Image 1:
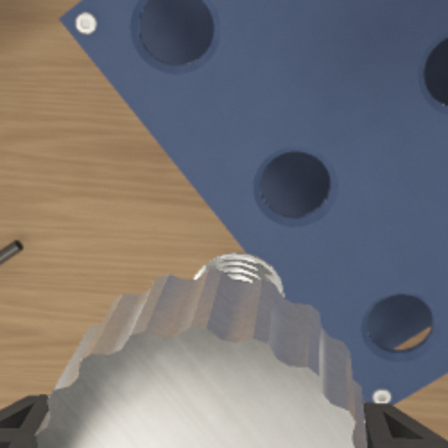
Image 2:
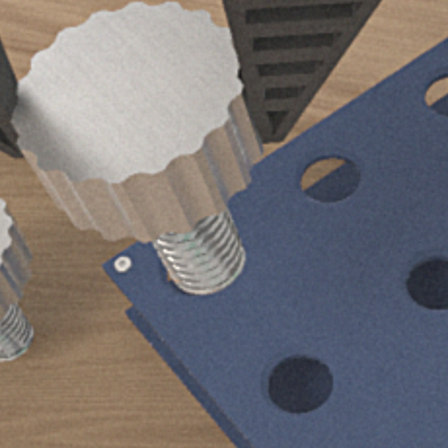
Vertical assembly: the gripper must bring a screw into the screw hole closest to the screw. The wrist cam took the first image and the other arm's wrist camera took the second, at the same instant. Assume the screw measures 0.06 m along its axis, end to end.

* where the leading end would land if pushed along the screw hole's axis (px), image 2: x=249, y=386
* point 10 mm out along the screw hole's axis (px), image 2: x=295, y=364
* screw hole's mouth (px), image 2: x=299, y=380
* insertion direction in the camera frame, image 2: [0.07, 0.44, 0.89]
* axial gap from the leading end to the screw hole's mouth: 66.7 mm
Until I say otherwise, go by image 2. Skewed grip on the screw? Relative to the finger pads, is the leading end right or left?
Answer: right
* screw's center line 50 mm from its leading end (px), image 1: x=207, y=435
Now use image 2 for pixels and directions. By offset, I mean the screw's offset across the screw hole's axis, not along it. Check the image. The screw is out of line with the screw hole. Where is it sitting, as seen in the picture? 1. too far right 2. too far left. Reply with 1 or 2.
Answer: 2
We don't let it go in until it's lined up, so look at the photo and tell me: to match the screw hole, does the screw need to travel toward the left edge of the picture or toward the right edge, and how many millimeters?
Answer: Toward the right edge, 15.3 mm
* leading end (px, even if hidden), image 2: x=208, y=263
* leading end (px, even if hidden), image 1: x=238, y=293
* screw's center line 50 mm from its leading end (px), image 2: x=142, y=123
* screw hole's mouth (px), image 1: x=295, y=187
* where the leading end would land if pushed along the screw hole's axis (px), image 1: x=242, y=190
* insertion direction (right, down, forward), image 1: [0.02, -0.34, 0.94]
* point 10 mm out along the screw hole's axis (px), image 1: x=297, y=199
